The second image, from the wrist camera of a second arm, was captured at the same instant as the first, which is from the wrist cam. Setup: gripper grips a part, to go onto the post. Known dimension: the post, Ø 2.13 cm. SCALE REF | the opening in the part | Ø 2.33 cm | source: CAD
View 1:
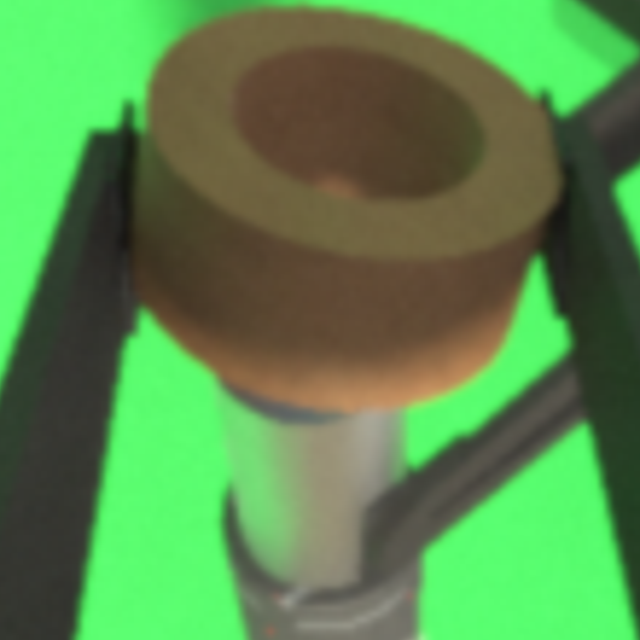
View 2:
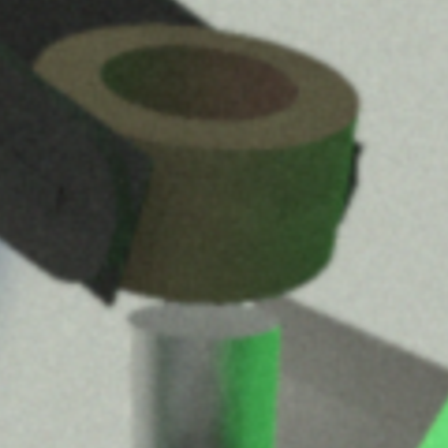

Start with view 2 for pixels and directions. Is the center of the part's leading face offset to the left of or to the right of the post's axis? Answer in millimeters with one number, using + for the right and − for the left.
-1.8
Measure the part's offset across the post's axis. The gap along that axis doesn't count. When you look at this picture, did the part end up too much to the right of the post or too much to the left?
left
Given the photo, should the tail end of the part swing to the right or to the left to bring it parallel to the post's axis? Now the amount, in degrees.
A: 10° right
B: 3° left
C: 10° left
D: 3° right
B
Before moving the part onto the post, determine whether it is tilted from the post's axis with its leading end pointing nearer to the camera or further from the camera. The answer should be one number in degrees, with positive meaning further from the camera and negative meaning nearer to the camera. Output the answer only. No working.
18
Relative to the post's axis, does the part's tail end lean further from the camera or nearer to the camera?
Nearer
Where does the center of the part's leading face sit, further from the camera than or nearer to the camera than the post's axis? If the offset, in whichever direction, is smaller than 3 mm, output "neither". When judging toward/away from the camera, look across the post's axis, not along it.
neither
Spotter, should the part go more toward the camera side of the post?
No
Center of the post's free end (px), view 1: (307, 335)
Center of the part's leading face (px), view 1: (327, 271)
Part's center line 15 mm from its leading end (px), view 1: (353, 149)
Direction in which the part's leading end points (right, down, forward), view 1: [-0.22, 0.73, 0.64]
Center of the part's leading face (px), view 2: (191, 228)
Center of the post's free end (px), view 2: (204, 318)
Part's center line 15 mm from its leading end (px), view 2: (198, 110)
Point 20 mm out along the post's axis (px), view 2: (205, 163)
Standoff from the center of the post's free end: 12.2 mm
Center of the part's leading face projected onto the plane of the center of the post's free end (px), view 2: (191, 321)
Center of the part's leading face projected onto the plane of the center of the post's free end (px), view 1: (331, 336)
